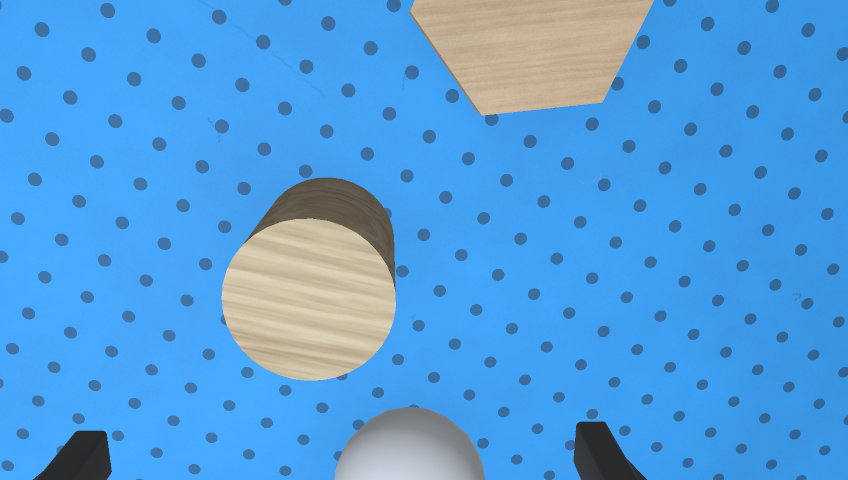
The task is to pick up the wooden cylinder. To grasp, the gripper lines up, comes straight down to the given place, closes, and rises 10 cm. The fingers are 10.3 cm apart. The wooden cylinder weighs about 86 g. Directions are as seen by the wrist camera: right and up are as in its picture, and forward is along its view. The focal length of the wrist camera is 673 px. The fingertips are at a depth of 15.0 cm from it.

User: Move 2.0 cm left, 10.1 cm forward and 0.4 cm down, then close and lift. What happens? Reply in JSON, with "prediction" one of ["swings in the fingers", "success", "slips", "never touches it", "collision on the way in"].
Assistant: {"prediction": "never touches it"}
